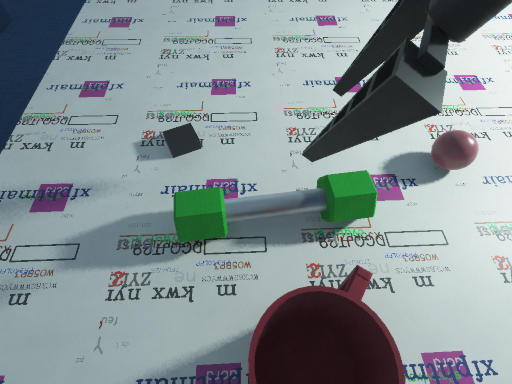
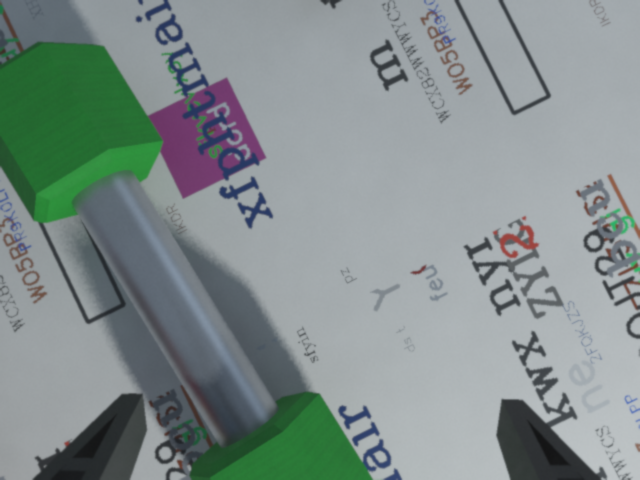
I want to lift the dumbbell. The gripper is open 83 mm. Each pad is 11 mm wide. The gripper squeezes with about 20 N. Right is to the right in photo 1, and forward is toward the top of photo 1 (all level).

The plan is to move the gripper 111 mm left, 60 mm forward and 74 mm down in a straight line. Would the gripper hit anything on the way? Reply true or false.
false
